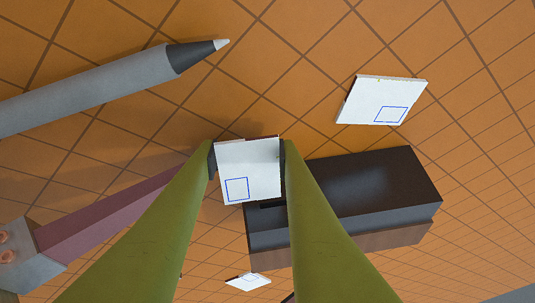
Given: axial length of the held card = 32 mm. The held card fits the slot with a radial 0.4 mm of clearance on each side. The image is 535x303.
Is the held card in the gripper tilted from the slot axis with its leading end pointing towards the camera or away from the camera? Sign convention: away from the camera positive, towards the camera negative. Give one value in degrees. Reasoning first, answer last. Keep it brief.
If it were straight, the held card would be seen about 33° from end-on
It's seen about 43° from end-on
Its back end leans 43 - 33 = 10° away from the camera, so its leading end points towards the camera
Answer: -10
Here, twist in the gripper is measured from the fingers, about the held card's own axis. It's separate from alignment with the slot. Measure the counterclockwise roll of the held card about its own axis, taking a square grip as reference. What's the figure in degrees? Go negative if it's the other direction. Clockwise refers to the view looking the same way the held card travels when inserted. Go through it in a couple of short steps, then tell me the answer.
Across its leading end, its midline runs from (224, 203) to (280, 195)
Square in the fingers, that would run from (224, 200) to (281, 198)
So it's rolled about 9° counterclockwise
Answer: 9
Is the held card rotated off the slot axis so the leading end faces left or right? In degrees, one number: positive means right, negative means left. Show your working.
Leading end at (252, 199)
30 mm back along its center line: (246, 144)
If it were straight, that would be at (248, 154)
The difference has a component of 1.8 px left
At about 2.75 px/mm, that's 1.8 / 2.75 = 0.7 mm
Its back end leans asin(0.7 / 30) = 1° that way, so its leading end points right
Answer: 1
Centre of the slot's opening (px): (287, 201)
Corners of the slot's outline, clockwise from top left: (259, 203), (314, 194), (316, 200), (260, 209)
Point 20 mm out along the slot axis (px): (289, 174)
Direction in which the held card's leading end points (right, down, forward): [0.05, 0.77, 0.63]
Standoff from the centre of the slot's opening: 3.5 mm
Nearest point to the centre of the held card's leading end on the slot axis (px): (288, 197)
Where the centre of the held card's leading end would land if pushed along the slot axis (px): (253, 203)
